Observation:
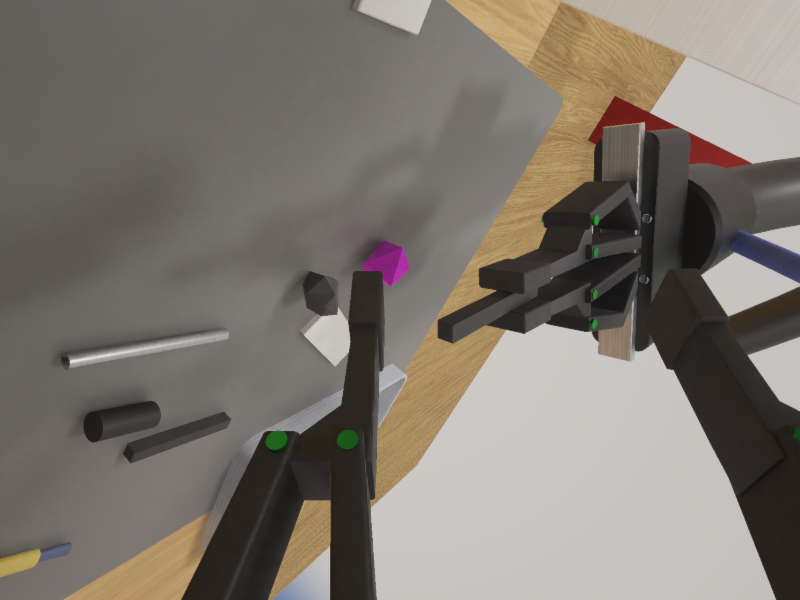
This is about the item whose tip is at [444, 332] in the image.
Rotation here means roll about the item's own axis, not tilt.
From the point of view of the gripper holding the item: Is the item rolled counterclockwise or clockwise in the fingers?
Counterclockwise

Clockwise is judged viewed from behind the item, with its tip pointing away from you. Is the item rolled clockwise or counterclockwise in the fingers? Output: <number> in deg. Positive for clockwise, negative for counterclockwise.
-6
